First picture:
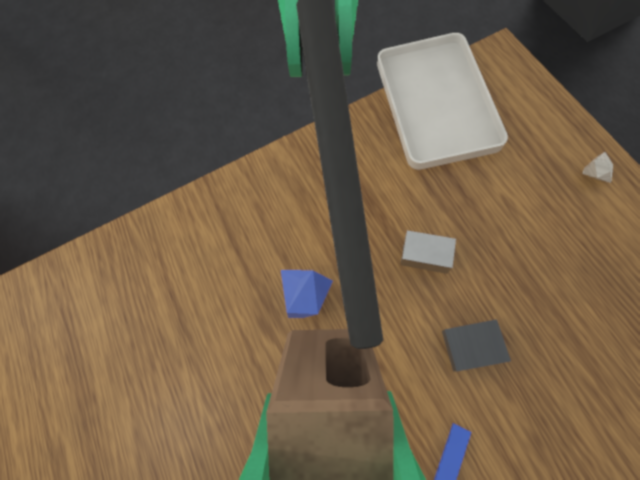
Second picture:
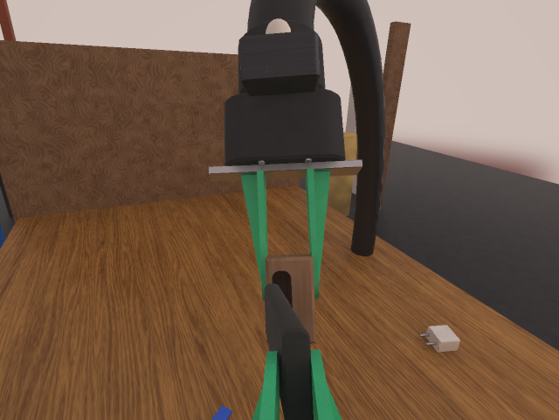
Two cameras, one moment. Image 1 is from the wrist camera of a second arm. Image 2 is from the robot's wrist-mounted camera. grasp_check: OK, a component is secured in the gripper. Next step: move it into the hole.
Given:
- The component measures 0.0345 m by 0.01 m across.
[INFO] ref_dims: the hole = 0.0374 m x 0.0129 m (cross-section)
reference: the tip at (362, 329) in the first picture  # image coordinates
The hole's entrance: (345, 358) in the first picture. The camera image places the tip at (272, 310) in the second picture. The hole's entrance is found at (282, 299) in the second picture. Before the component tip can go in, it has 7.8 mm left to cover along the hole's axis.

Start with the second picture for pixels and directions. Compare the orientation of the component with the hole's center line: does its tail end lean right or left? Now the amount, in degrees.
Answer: Right, 8°
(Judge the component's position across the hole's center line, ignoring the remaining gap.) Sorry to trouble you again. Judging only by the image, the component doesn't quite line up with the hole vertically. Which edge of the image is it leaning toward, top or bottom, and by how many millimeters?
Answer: Bottom, 5.6 mm
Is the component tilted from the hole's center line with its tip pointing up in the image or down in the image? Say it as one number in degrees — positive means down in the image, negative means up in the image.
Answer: 0
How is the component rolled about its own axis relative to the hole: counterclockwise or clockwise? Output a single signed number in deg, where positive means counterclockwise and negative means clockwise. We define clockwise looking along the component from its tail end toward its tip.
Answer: 0
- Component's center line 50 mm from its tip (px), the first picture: (339, 180)
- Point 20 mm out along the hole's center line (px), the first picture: (344, 298)
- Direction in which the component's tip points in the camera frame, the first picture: [0.16, 0.98, 0.10]
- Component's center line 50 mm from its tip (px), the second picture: (281, 335)
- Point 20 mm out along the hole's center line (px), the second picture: (281, 306)
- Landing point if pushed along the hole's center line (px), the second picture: (273, 307)
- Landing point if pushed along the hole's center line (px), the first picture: (363, 351)
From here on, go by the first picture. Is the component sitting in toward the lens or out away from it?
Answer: out
